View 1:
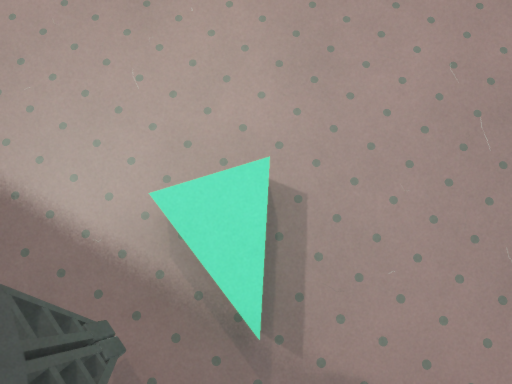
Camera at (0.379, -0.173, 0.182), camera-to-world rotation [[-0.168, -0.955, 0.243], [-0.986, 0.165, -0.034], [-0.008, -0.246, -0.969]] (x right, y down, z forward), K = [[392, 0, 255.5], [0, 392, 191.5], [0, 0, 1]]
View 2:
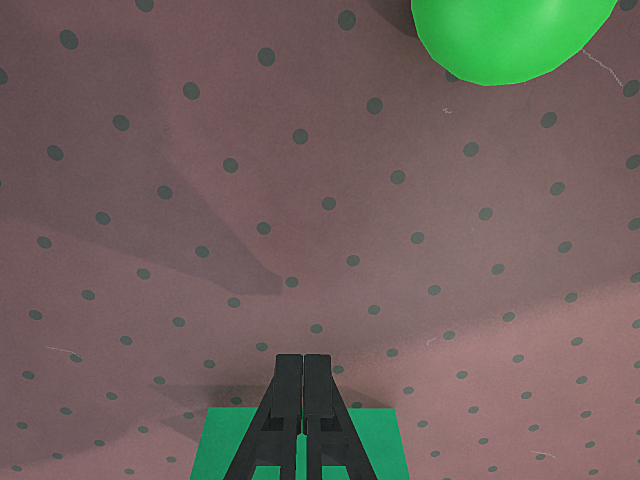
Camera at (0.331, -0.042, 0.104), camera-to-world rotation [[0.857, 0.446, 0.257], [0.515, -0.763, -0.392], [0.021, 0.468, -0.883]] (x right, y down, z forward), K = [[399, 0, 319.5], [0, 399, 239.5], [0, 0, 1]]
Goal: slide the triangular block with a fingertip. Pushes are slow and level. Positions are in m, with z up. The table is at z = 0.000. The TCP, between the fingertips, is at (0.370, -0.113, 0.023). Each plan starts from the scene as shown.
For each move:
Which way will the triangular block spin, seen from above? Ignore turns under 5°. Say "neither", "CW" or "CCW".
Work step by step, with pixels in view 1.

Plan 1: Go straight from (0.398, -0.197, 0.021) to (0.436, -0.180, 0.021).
Center of mass: (228, 232)
Path: (310, 234) to (253, 154)
Looking along the push, its line passes 0.027 m right of the center of mass.
Pushing on the right turns it counterclockwise.
Answer: CCW

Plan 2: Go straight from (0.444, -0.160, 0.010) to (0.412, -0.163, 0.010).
Center of mass: (228, 232)
Path: (208, 153) to (225, 219)
The line of the push goes through the center of mass.
That leaves almost no lever to turn it.
Answer: neither
